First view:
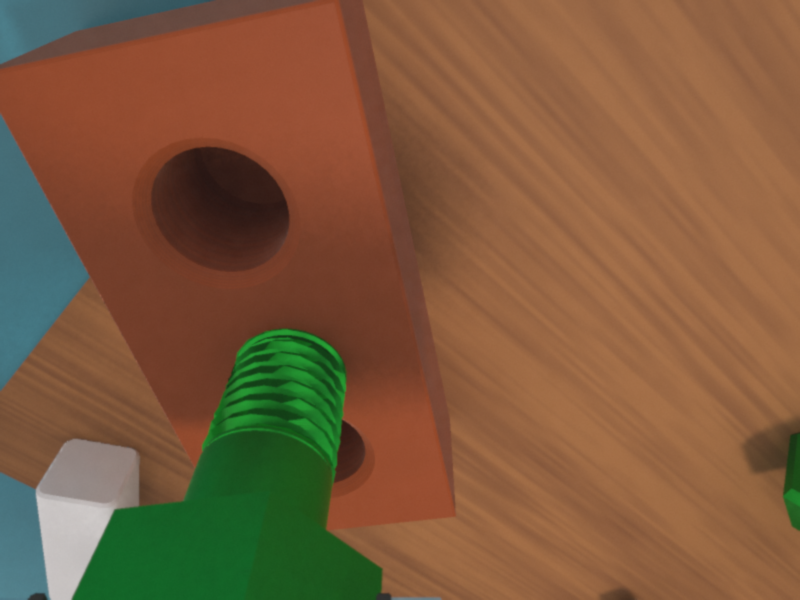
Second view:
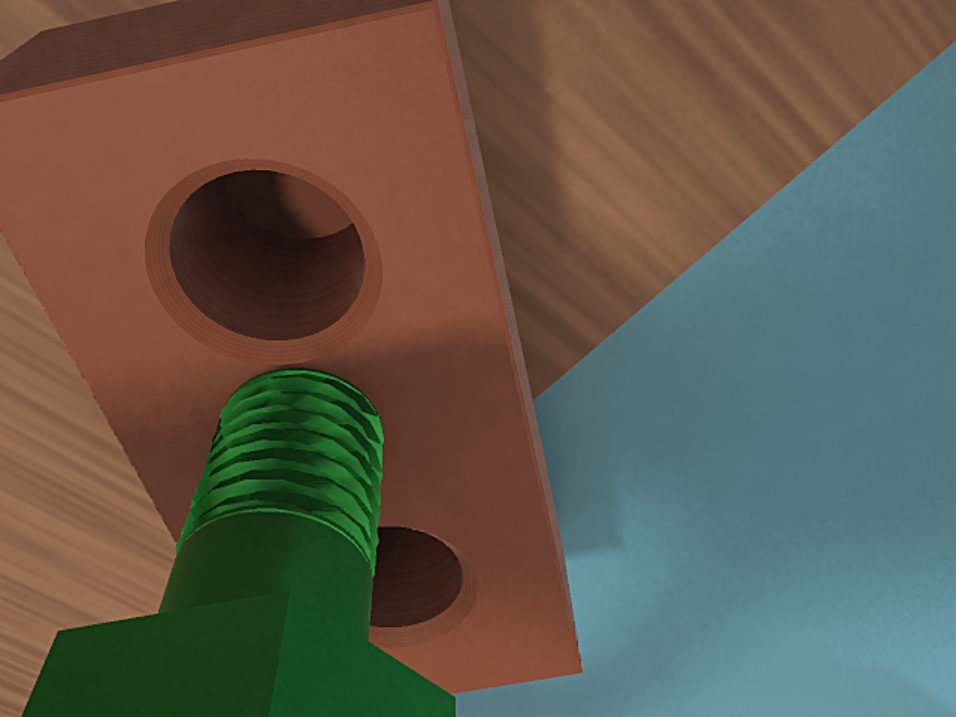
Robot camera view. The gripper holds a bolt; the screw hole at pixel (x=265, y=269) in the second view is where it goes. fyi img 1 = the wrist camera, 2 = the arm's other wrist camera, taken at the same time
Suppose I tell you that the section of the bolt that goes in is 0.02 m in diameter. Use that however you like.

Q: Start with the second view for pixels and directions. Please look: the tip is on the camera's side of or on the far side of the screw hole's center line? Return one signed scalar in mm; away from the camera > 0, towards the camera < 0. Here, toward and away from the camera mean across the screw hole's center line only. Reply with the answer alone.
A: 20.4
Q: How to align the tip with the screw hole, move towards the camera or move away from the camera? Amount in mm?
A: 20.4 mm towards
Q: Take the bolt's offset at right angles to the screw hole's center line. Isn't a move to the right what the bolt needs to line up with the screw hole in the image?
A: No
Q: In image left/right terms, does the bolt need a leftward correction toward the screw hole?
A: Yes
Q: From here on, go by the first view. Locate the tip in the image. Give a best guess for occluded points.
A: (292, 370)
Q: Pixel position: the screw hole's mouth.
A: (311, 457)
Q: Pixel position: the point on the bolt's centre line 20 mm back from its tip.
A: (270, 458)
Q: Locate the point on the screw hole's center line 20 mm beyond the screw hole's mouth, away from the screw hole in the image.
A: (294, 548)
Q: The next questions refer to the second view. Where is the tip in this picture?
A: (303, 429)
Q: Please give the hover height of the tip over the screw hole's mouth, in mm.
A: 0.1
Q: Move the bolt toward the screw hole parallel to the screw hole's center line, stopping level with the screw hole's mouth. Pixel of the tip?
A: (303, 429)
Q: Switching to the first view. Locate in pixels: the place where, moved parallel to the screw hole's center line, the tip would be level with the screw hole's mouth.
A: (292, 370)
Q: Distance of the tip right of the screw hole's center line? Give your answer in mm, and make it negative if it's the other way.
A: -6.7
